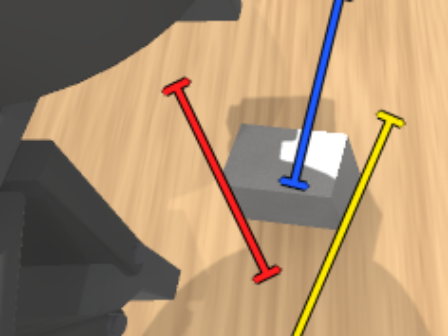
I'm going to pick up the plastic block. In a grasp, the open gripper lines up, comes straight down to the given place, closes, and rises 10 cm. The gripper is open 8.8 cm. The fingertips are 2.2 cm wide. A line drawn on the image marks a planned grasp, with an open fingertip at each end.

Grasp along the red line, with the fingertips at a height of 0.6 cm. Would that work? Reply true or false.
false
